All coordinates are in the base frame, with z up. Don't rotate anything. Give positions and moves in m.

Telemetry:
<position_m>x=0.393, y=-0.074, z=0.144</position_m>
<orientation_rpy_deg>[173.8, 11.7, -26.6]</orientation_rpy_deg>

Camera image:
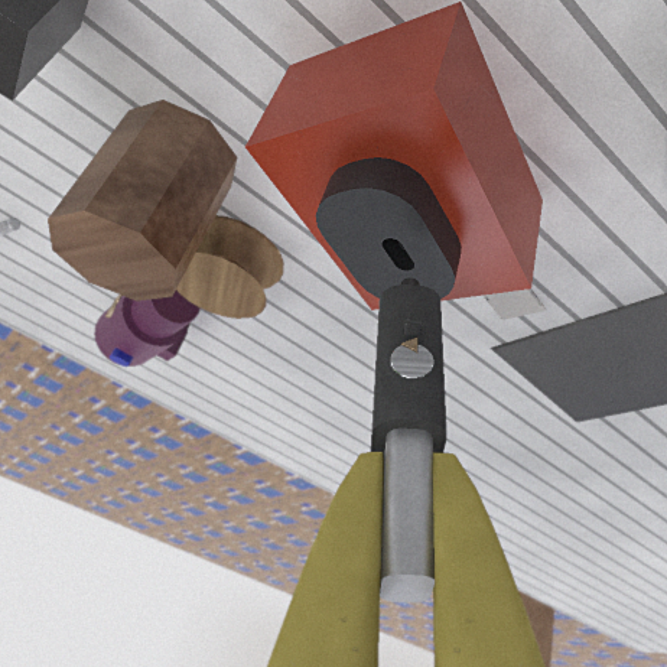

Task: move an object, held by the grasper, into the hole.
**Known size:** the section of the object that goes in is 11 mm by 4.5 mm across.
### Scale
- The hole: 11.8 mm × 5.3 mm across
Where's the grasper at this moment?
x=0.393, y=-0.074, z=0.144

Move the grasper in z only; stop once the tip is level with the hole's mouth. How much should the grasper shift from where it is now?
x=0.000, y=0.000, z=-0.012

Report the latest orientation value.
[173.8, 11.7, -26.6]
